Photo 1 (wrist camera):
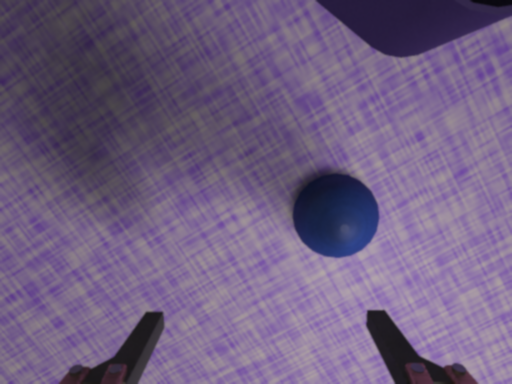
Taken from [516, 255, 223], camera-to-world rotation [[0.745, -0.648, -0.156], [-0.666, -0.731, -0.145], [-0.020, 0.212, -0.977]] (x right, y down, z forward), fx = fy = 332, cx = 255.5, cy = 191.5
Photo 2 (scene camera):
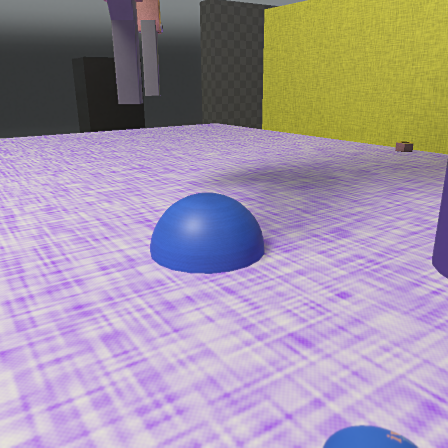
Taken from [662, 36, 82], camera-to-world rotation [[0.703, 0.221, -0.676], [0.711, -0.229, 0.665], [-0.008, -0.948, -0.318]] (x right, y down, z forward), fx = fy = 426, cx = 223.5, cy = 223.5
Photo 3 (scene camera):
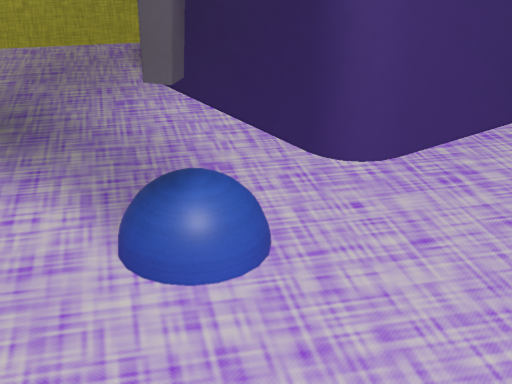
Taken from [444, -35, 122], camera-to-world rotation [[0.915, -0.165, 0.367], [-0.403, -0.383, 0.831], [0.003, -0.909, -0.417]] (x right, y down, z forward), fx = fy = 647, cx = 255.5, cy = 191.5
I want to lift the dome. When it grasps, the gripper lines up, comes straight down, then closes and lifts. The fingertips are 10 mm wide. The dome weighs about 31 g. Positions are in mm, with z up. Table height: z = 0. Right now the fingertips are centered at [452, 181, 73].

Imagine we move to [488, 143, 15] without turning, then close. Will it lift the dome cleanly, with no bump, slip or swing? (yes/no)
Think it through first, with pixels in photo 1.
Open fingertips: [265, 275] and [417, 274]
Their height above the table: 15 mm
Way in: clear.
Between the pads: nothing. They close 8 mm to the side of it.
Answer: no
